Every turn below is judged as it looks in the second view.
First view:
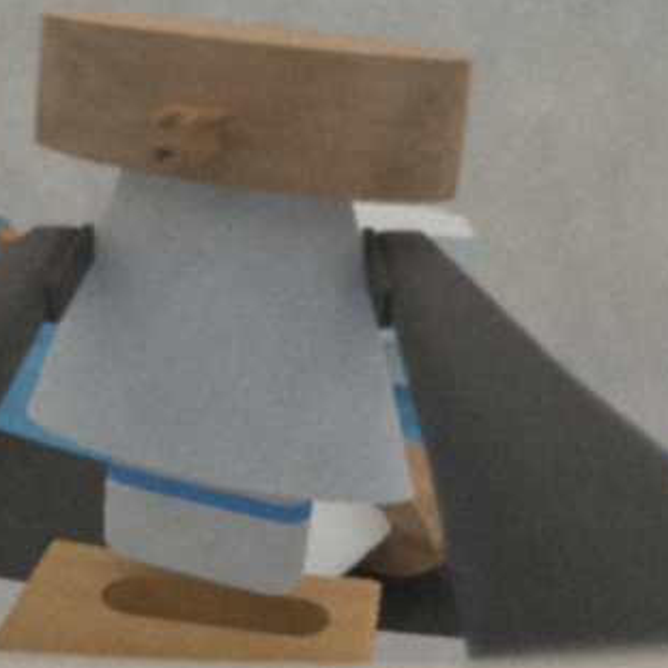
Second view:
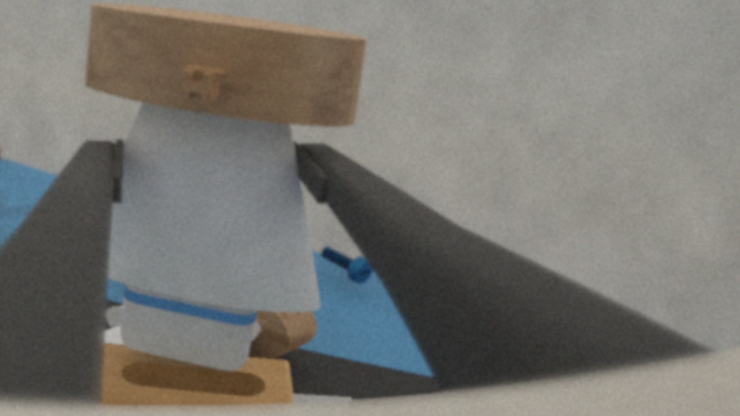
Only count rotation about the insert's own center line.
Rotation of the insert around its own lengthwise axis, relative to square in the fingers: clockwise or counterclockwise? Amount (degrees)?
17 degrees clockwise
